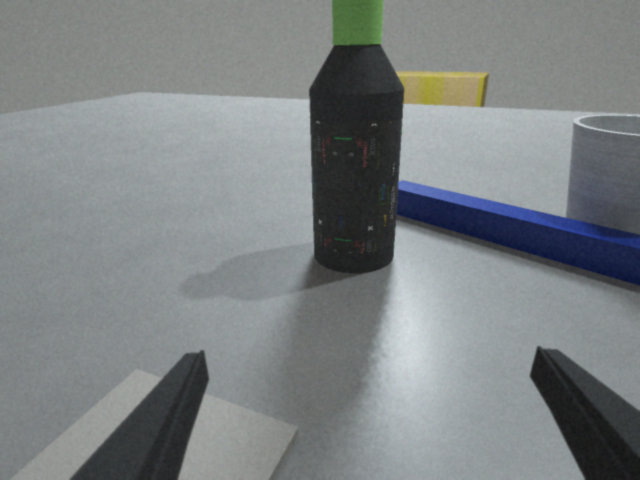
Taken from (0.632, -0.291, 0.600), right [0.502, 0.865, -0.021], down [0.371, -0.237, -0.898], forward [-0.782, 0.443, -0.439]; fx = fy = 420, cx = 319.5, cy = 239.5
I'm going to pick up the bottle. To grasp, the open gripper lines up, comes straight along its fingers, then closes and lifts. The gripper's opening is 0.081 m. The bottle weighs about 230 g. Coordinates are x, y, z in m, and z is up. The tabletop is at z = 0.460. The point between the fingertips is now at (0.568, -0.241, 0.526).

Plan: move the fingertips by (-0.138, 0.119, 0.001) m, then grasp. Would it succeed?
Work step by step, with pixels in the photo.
Open fingertips: (328, 163) and (457, 160)
Their height above the table: 0.067 m
Way in: a finger hits the bottle at (328, 163).
Answer: No.

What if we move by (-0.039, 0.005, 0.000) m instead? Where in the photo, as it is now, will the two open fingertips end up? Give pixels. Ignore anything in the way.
(187, 287) and (435, 284)

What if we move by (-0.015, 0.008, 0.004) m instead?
(218, 309) and (505, 305)

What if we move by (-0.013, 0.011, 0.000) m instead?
(231, 323) and (517, 320)

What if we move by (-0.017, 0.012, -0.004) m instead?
(233, 326) and (506, 322)

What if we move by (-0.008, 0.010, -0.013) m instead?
(239, 371) and (521, 368)

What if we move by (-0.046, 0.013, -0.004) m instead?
(208, 281) and (437, 278)
